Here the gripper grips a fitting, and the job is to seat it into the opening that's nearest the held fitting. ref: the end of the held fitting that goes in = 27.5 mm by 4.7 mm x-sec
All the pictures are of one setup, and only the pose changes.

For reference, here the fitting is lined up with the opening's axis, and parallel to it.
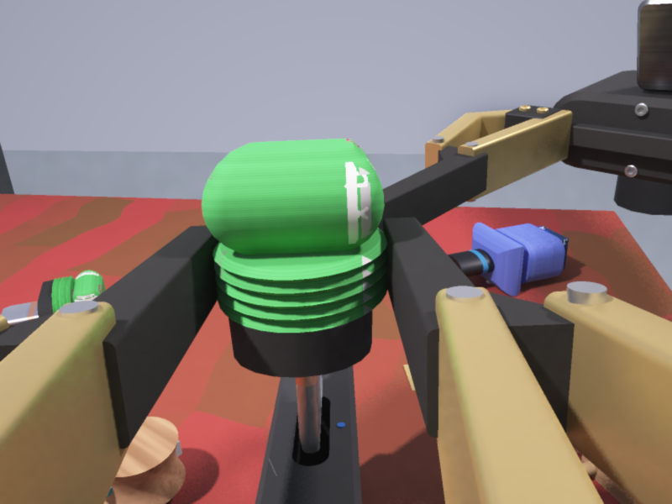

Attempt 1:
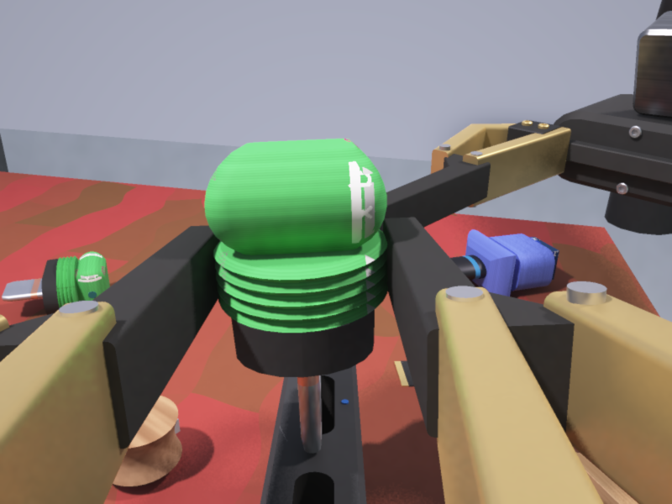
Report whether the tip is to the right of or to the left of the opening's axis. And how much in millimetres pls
left, 2 mm
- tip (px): (312, 425)
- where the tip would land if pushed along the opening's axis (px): (312, 429)

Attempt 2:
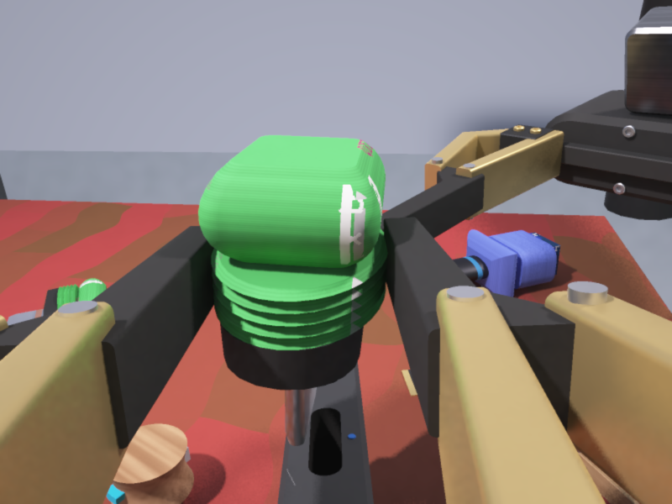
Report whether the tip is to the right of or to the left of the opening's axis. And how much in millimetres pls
left, 6 mm
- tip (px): (303, 415)
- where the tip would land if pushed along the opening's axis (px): (305, 447)

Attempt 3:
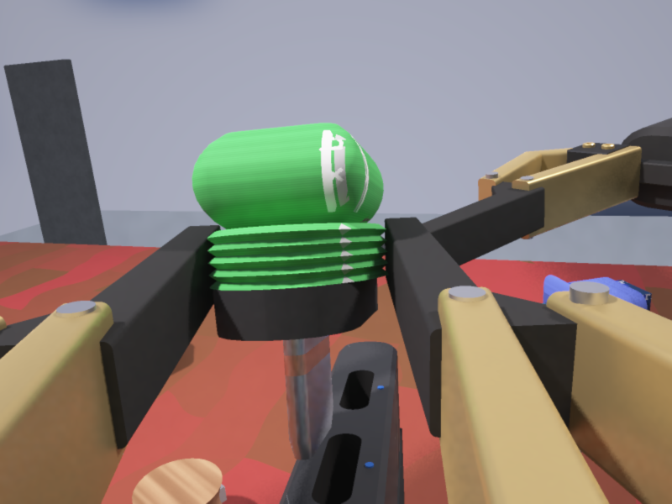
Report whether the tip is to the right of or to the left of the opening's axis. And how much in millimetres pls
left, 5 mm
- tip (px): (314, 440)
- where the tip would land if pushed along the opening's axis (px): (315, 465)
